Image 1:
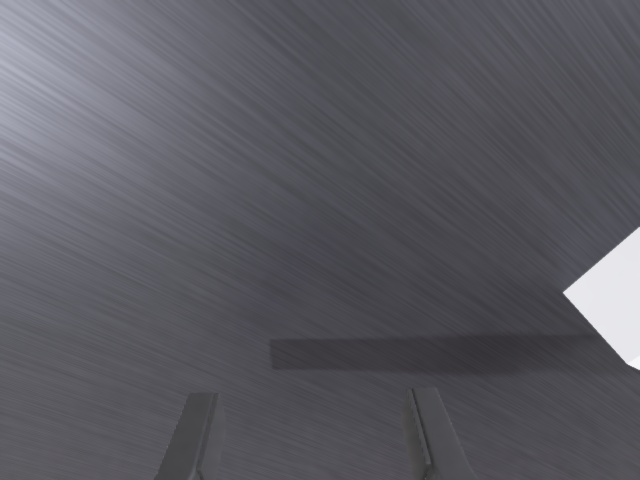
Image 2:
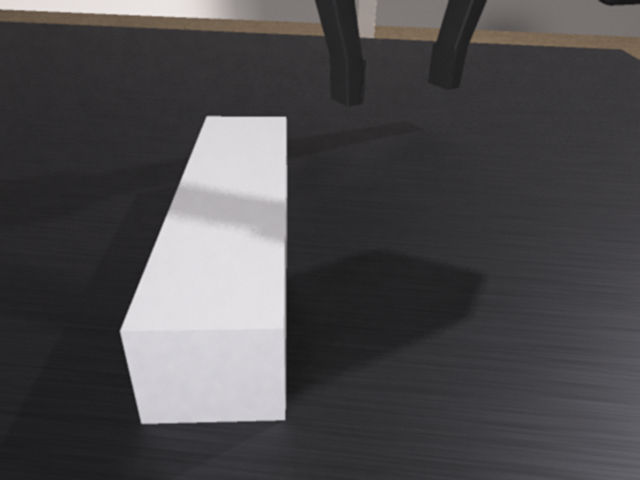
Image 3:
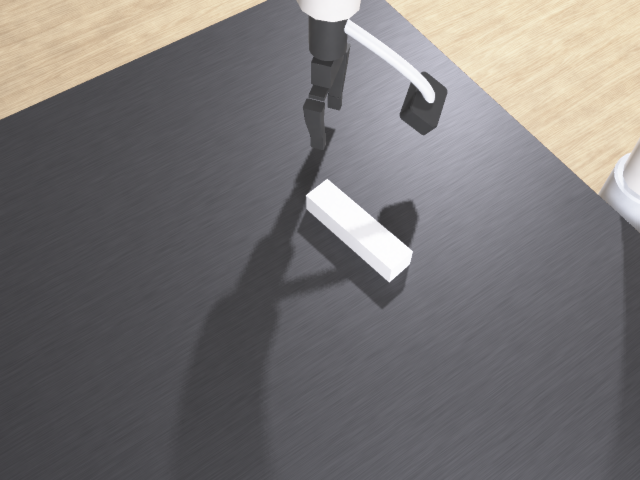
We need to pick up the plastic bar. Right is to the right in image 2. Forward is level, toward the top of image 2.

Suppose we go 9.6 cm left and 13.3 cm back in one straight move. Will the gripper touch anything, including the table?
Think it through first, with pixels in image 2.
Path of the gripper's tip: [397, 92] to [179, 191]
Height above the table: 2.2 cm to 2.2 cm
After 5.4 cm, a finger hits the plastic bar at [282, 117].
Answer: Yes.
